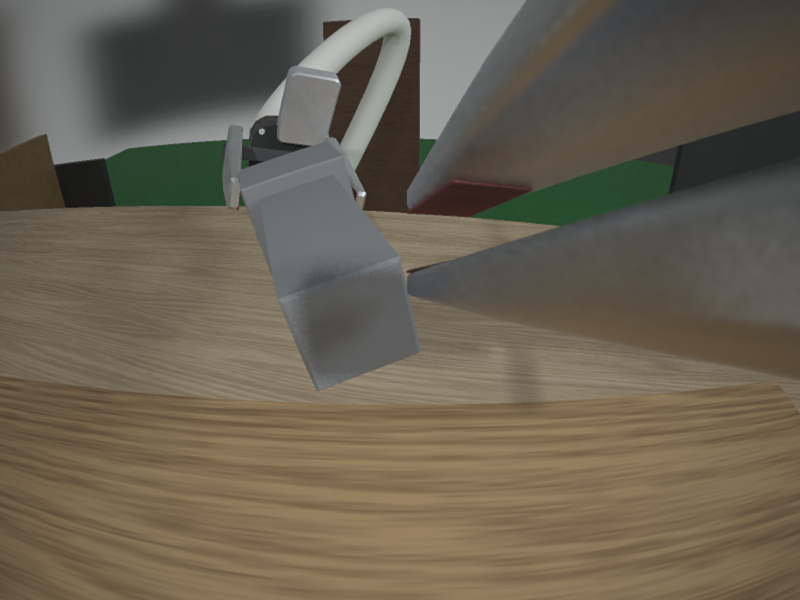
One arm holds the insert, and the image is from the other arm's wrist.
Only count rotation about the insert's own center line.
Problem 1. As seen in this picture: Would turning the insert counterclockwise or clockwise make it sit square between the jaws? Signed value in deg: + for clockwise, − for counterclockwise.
26
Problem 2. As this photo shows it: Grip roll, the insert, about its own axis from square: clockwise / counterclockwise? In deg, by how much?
counterclockwise, 26°
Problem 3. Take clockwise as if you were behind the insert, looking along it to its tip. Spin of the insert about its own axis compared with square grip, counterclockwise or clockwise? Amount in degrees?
clockwise, 26°
